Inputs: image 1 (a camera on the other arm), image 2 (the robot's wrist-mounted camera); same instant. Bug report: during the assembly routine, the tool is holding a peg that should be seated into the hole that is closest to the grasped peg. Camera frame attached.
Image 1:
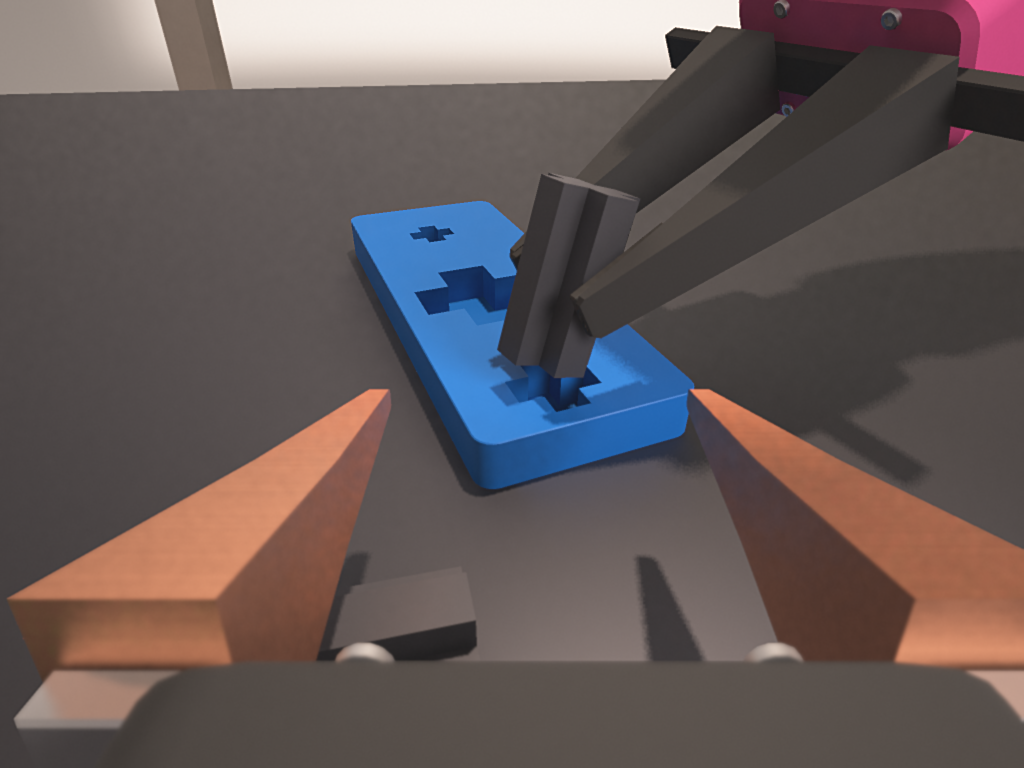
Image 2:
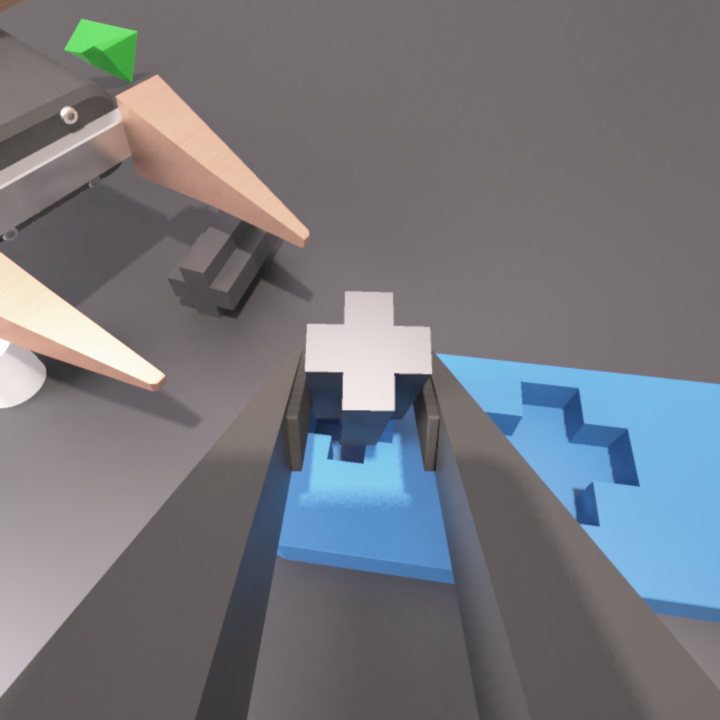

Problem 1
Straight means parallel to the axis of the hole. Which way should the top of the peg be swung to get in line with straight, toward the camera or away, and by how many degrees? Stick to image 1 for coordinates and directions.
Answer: Toward the camera, 12°
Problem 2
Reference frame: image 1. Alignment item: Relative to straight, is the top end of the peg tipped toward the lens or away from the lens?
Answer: The top end is tipped 12° away from the lens.
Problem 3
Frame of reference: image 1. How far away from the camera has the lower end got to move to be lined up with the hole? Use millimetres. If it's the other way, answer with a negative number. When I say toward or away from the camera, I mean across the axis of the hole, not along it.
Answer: -0.5
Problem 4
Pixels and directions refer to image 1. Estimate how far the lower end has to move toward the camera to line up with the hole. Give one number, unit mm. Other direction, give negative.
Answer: 0.5
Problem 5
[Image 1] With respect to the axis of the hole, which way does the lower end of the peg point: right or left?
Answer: left
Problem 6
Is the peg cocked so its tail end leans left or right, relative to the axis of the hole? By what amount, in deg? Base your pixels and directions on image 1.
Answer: right, 13 degrees
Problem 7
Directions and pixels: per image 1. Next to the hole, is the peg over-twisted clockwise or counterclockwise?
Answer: counterclockwise
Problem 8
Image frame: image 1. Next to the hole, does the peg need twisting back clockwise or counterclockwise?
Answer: clockwise
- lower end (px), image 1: [543, 357]
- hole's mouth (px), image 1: [553, 382]
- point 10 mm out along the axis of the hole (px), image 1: [555, 353]
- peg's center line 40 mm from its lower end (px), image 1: [583, 216]
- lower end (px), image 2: [359, 402]
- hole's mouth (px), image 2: [351, 422]
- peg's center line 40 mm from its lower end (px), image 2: [366, 360]
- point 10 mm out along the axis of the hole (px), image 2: [351, 405]
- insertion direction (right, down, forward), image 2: [0.00, 0.59, 0.81]
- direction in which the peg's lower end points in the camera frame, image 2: [-0.05, 0.32, 0.95]
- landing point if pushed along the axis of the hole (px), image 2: [359, 415]
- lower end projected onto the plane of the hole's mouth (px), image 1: [542, 380]
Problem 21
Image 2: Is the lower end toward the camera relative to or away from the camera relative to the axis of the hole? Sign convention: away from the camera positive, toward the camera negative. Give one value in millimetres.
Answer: 2.3
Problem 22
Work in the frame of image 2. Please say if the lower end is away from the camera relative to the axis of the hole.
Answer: yes
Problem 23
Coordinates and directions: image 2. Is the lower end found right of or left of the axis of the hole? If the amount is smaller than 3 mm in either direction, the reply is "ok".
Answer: ok
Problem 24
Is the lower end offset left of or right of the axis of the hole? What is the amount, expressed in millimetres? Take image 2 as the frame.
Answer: right, 2.3 mm
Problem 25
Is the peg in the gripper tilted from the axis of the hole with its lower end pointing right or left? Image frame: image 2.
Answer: left
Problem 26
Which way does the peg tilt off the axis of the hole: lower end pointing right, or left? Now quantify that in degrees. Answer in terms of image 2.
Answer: left, 2 degrees
